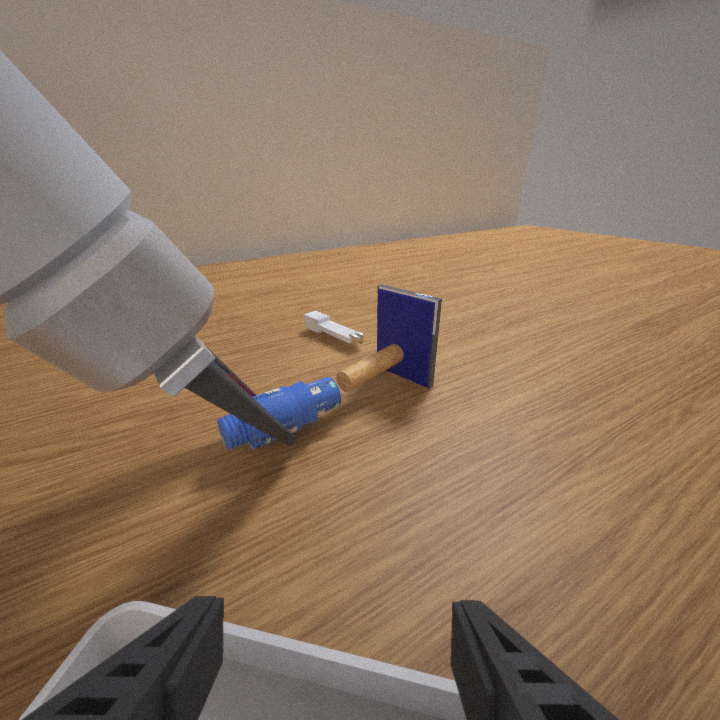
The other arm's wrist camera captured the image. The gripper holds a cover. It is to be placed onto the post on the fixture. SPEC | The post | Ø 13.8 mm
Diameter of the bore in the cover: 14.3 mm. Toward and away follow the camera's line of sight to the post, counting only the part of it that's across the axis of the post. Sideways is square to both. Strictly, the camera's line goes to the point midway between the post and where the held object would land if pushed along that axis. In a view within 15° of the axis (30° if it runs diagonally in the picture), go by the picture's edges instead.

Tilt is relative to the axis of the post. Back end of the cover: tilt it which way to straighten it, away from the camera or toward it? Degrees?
Toward the camera, 7°
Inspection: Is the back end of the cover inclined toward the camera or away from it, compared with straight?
The back end is inclined 7° away from the camera.
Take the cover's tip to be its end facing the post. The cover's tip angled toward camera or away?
toward
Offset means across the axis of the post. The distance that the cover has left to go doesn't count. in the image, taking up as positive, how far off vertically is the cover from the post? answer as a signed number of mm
-2 mm
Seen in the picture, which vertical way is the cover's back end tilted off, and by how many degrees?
Up, 7°
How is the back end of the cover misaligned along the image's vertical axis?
Tilted up
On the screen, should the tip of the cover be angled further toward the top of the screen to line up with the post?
Yes
